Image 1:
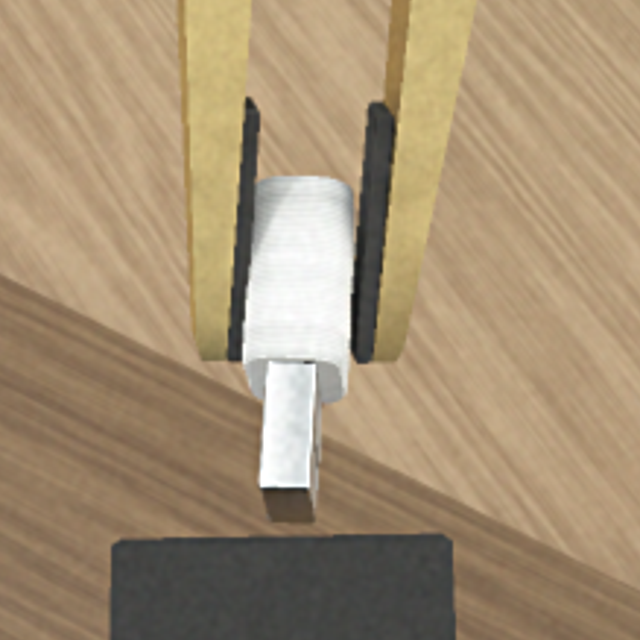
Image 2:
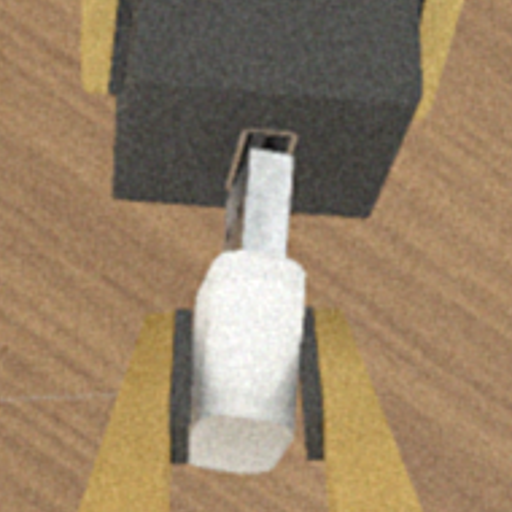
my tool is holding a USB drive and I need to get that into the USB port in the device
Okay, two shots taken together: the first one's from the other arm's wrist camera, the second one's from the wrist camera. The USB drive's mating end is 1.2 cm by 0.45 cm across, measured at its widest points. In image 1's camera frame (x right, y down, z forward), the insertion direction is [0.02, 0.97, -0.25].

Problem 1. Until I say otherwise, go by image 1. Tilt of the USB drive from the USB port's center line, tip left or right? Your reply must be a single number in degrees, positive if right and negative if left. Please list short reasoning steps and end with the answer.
Tip at (288, 507)
20 mm back along its center line: (300, 300)
If it were straight, that would be at (284, 298)
The difference has a component of 15.7 px right
At about 10.71 px/mm, that's 15.7 / 10.71 = 1.5 mm
Its rear end leans asin(1.5 / 20) = 4° that way, so its tip points left
=> -4

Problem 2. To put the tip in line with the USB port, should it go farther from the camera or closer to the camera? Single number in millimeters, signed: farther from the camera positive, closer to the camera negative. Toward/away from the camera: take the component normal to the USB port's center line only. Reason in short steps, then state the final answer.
Image 1: tip at (288, 507), USB port at (279, 569)
Image 2: tip at (259, 178), USB port at (260, 162)
Let g be the gap along the axis, d the offset away from image 1's camera, and s the offset to the right in image 1
s ≈ 0.9 mm
In image 1 it looks 5.6 mm out along the axis: 0.98 g - 0.21 d = 5.6
In image 2 it looks 1.6 mm out along the axis: 0.87 g + 0.49 d - 0.08 s = 1.6
Solving: g = 4.7 mm, d = -4.9 mm
=> 4.9

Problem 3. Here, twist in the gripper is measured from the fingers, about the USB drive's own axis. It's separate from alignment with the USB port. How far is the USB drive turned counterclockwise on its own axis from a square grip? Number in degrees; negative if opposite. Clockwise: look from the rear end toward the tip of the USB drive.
-13

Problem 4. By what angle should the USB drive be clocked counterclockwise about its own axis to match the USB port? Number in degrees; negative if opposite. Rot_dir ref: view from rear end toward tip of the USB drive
4
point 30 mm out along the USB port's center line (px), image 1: (273, 262)
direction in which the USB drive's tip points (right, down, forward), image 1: [-0.06, 0.96, -0.27]
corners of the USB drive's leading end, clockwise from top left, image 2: (250, 146), (294, 154), (267, 207), (226, 200)
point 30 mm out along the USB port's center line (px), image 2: (261, 425)
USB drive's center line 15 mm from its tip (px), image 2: (248, 309)
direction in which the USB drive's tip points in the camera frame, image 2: [0.07, -0.86, 0.50]
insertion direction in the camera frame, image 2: [0.00, -0.86, 0.51]
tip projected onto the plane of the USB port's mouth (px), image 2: (259, 138)
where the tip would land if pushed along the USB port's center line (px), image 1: (289, 558)

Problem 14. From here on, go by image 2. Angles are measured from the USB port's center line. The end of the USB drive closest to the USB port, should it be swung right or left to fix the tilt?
It should be swung left.
